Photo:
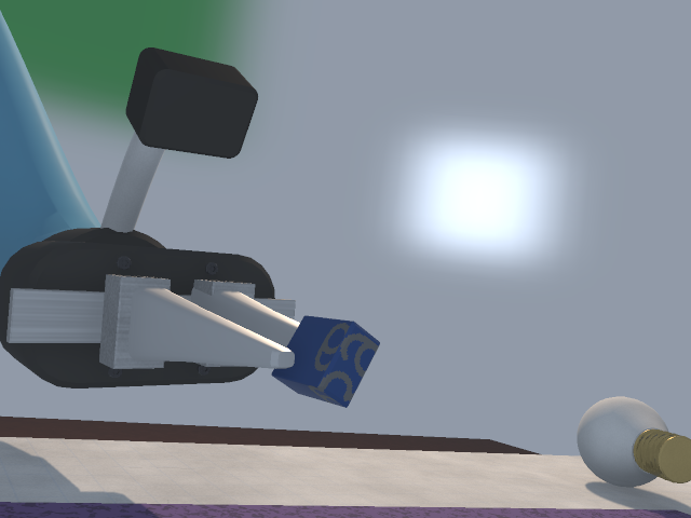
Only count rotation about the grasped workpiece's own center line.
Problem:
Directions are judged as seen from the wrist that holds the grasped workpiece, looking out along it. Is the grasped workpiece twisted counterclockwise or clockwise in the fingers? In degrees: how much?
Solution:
31° counterclockwise

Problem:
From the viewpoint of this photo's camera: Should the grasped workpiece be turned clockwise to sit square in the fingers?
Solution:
No

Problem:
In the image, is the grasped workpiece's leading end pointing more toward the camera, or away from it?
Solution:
Toward

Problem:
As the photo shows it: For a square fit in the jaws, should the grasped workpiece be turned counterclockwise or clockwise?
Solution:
Counterclockwise

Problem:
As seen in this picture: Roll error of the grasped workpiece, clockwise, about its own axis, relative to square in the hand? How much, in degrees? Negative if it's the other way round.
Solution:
31
